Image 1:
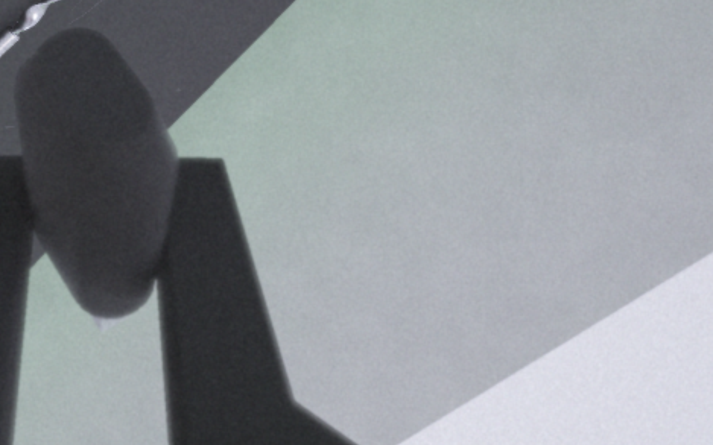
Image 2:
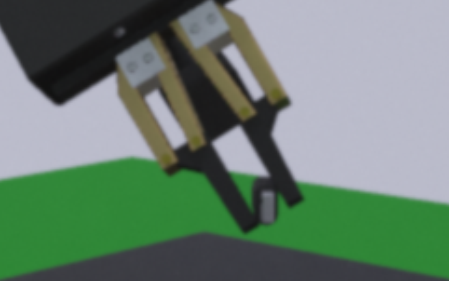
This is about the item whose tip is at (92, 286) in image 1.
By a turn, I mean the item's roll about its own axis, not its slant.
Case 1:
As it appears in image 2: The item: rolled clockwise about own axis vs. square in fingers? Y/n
Yes

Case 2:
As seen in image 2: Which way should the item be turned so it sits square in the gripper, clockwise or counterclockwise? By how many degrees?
Counterclockwise, 31°

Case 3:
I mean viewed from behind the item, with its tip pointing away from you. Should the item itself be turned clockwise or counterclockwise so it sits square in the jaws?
Clockwise

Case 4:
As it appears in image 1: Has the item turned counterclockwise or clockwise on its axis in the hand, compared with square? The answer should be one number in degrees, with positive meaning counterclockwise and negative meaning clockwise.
31
